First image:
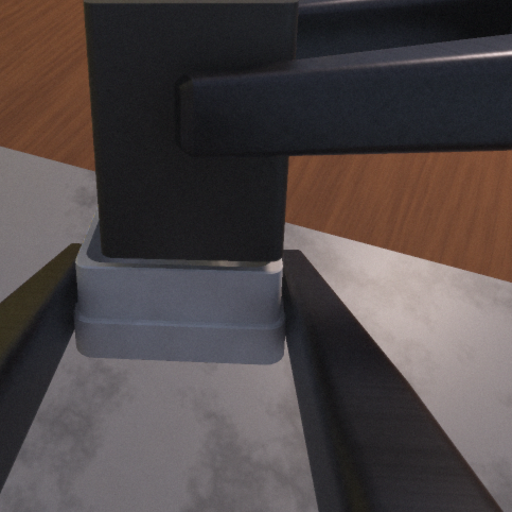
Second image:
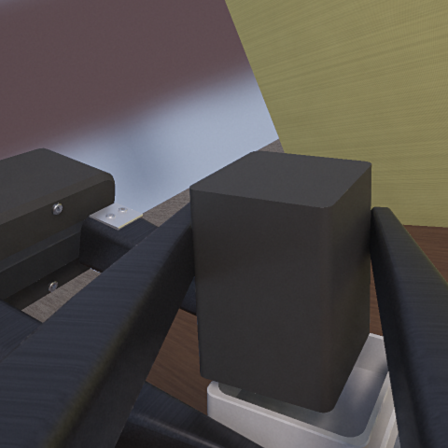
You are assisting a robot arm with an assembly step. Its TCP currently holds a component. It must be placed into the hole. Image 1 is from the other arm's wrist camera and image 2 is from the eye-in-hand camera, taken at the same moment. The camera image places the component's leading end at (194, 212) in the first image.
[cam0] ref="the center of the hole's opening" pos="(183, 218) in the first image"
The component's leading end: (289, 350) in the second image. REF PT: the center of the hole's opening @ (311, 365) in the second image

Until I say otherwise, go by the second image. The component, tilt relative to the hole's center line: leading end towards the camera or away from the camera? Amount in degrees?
1° towards
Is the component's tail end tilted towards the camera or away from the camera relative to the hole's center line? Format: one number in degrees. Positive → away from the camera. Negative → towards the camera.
1
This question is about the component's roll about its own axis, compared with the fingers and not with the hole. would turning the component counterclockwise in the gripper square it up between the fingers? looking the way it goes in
yes
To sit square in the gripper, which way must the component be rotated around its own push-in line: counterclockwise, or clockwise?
It must be rotated counterclockwise, by 19 degrees.
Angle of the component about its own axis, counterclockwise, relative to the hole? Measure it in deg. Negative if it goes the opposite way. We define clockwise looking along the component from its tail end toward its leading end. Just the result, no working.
1
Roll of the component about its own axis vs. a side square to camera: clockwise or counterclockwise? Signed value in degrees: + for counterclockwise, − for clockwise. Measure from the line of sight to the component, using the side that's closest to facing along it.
-24
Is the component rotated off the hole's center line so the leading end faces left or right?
Right
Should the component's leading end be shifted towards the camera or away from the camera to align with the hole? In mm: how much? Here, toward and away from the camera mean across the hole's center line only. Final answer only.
0.5 mm away
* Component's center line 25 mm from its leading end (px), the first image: (193, 122)
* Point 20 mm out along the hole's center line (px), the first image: (182, 149)
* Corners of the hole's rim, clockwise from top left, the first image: (114, 180), (263, 183), (274, 267), (82, 261)
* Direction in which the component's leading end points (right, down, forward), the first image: [0.02, 0.92, 0.39]
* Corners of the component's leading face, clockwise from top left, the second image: (259, 303), (371, 328), (330, 415), (195, 375)
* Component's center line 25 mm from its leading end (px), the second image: (287, 277)
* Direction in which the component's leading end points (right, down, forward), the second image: [0.02, 0.98, 0.20]
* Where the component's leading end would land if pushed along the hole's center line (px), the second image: (289, 365)
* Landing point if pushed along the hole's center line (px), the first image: (194, 230)
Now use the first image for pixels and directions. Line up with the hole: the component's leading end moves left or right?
Left
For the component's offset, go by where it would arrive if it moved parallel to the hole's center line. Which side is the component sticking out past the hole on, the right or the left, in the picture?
right
